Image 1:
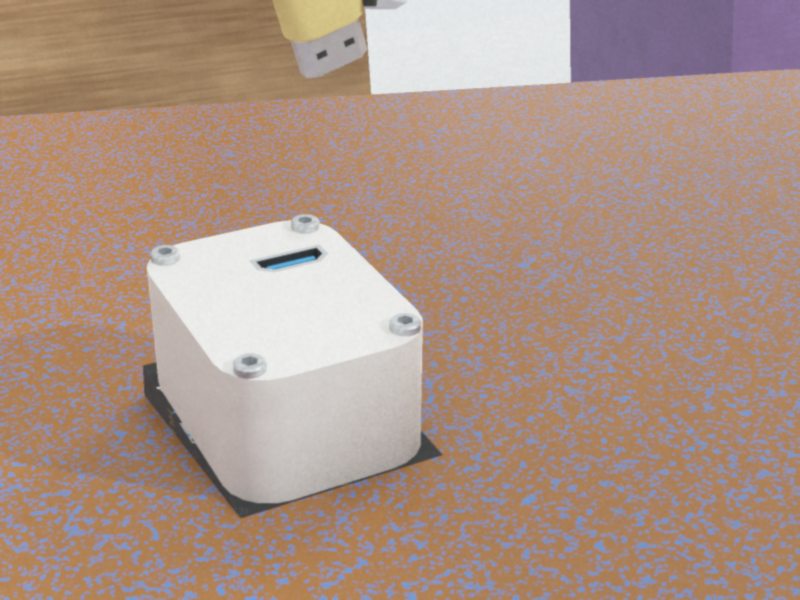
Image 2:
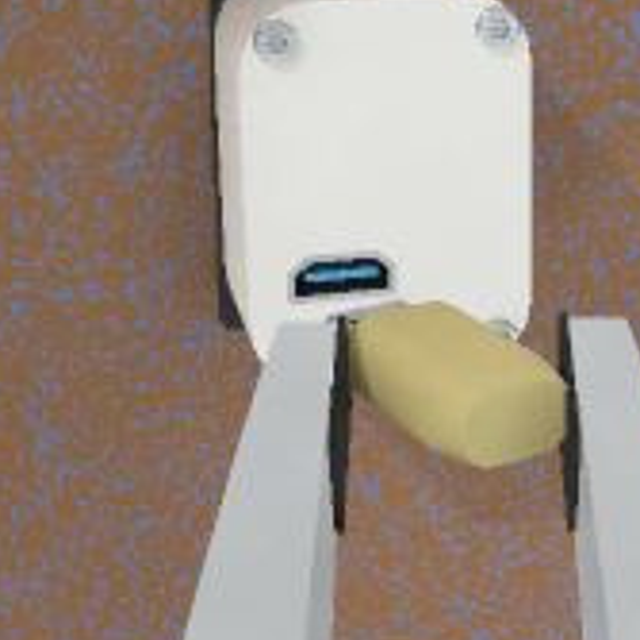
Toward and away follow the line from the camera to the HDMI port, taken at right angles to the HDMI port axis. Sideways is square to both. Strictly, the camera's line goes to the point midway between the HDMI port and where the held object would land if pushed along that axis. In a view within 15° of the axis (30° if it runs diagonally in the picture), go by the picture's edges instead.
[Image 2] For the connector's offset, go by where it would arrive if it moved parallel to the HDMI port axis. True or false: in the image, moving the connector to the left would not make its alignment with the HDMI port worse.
False
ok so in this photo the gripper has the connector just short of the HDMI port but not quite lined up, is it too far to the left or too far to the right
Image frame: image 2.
too far to the left
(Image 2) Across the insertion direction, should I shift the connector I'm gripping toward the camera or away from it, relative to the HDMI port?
I should shift it away from the camera.
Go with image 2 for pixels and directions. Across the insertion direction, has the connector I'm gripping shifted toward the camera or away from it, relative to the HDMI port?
It has shifted toward the camera.
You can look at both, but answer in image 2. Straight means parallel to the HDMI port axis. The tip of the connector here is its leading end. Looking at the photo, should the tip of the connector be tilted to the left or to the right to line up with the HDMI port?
To the right.
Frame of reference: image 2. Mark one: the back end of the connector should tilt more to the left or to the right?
left
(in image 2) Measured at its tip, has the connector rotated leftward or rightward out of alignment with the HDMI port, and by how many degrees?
Leftward, 14°
